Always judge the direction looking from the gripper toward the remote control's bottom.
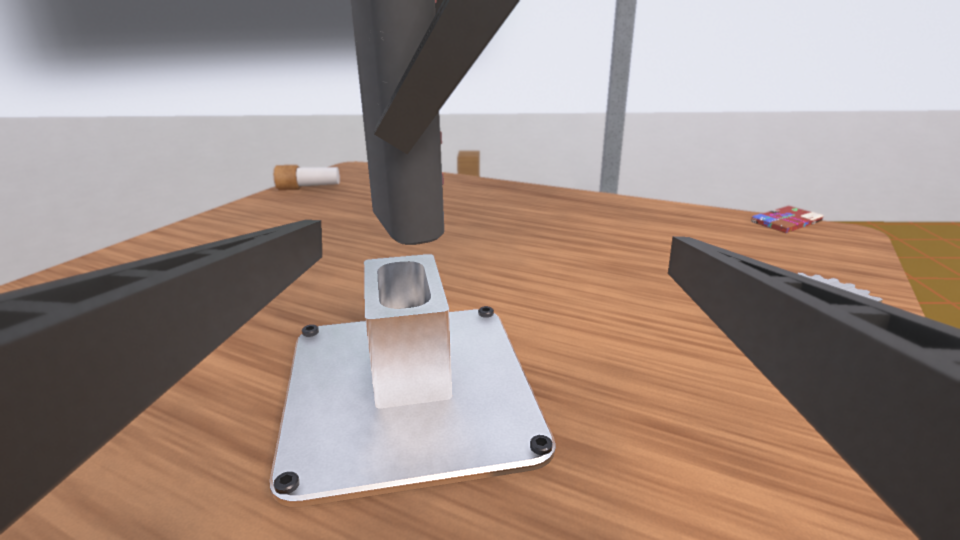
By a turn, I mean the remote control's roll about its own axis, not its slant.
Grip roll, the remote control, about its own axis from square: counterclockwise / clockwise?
Counterclockwise
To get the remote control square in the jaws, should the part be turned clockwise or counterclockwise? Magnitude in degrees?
12.3° clockwise
